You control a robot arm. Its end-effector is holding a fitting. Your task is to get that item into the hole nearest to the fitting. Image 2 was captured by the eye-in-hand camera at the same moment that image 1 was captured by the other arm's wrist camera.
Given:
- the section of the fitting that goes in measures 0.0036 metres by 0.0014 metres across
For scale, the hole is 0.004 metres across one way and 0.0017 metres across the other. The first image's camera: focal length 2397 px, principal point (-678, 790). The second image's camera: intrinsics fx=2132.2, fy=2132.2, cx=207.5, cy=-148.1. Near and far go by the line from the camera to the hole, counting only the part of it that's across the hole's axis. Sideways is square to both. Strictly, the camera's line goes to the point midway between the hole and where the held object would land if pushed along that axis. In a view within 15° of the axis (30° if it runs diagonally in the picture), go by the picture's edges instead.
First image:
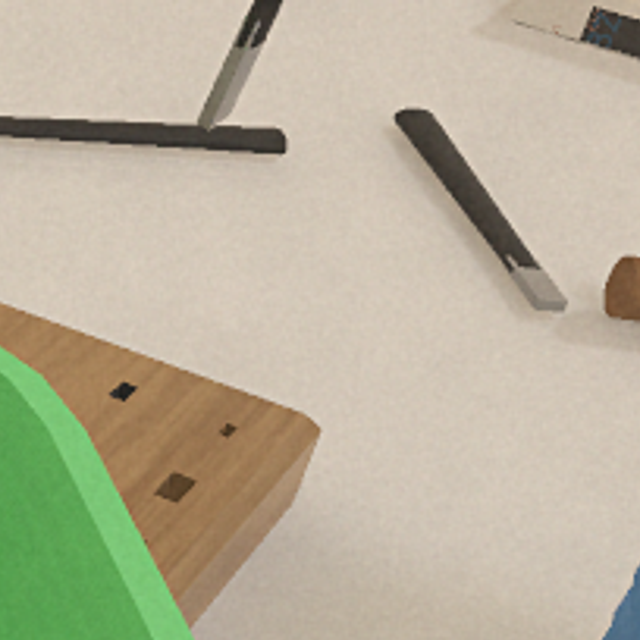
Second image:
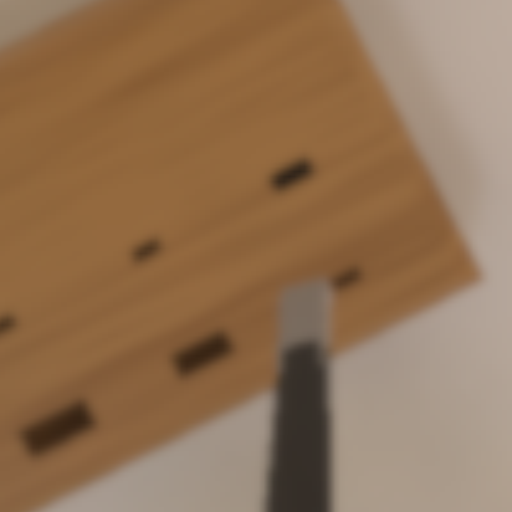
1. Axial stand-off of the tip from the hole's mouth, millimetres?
29.4 mm

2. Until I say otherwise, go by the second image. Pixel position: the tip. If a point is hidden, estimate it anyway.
(306, 290)

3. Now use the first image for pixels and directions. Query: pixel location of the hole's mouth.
(123, 391)

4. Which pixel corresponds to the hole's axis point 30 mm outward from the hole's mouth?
(218, 106)

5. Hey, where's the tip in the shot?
(213, 119)

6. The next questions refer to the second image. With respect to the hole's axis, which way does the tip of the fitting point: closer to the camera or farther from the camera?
Closer

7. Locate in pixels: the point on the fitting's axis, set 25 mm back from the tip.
(298, 492)

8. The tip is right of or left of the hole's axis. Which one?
Left

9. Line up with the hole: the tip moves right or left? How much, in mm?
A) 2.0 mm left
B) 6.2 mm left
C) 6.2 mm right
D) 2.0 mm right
D

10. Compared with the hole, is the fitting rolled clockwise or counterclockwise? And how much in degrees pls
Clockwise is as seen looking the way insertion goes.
Unclear from this view: somewhere between 20 degrees clockwise and 10 degrees counterclockwise. A closer look or another angle would help.

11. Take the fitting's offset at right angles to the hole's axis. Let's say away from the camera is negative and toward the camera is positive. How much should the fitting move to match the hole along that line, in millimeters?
+0.7 mm

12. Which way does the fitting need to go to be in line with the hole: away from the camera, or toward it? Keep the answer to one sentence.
It needs to go toward the camera.

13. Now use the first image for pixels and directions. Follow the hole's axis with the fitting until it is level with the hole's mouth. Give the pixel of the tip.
(119, 400)

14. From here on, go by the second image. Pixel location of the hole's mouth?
(291, 174)

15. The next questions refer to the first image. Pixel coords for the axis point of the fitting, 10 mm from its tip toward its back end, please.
(256, 27)

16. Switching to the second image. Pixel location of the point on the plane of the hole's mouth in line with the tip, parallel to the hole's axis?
(273, 188)

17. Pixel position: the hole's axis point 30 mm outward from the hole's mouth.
(328, 276)

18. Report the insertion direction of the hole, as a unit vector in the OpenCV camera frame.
[-0.05, -0.11, 0.99]

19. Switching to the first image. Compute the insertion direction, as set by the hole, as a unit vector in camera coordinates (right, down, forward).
[-0.09, 0.78, 0.62]

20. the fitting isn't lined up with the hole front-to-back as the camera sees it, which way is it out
forward, toward the camera
